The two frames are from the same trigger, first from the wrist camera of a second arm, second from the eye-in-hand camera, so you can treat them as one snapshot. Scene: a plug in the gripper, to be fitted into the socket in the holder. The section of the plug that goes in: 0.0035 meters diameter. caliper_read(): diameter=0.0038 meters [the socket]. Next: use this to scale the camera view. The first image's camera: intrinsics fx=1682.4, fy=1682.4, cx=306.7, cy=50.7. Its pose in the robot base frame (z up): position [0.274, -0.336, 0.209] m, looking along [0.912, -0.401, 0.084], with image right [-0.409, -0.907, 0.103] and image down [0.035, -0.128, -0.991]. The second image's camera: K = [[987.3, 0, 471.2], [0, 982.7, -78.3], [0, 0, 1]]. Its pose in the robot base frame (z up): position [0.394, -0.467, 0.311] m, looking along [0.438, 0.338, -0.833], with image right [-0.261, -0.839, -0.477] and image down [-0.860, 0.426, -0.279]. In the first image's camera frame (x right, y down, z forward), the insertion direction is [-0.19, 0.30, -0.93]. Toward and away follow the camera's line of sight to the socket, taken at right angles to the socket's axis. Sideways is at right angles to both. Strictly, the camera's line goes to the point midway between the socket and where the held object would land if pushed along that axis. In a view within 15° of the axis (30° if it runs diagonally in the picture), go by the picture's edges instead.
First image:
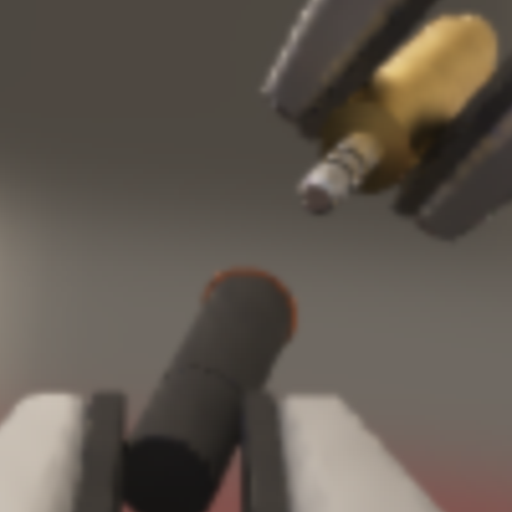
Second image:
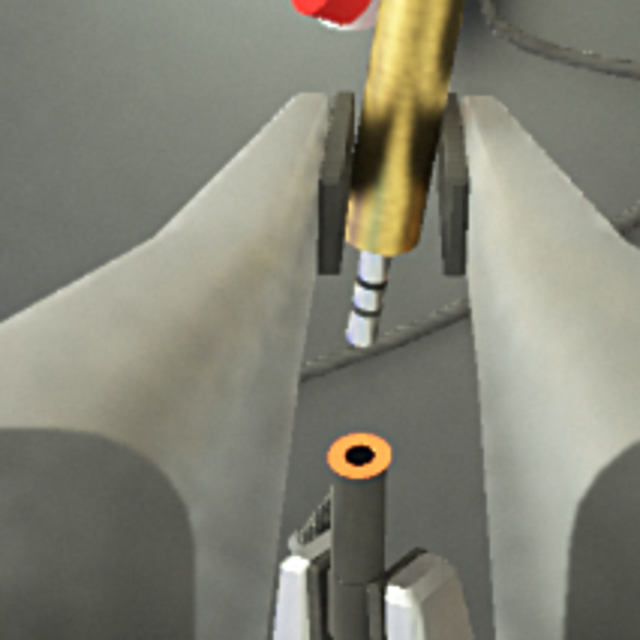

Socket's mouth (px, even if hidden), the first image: (249,313)
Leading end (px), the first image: (316,197)
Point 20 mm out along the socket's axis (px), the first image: (300,211)
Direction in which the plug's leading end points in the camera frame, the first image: [-0.33, 0.25, -0.91]
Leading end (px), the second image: (361,340)
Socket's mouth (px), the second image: (359,455)
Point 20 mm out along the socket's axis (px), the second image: (363,305)
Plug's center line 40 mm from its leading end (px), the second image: (419,16)
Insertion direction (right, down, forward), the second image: [-0.04, 0.98, 0.17]
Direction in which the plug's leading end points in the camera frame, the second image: [-0.18, 0.96, 0.21]
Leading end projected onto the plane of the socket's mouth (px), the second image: (358,474)
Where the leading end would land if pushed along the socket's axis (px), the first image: (272,285)
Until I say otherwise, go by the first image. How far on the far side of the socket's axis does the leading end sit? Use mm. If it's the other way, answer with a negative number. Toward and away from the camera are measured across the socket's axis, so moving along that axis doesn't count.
-3
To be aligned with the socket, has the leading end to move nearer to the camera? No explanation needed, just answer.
No
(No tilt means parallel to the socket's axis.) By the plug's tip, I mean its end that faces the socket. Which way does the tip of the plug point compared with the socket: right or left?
Left
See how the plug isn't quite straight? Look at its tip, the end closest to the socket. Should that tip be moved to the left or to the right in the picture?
Right
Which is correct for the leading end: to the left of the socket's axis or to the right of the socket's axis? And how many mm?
Right, 1 mm
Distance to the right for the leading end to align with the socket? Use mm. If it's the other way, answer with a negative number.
-1
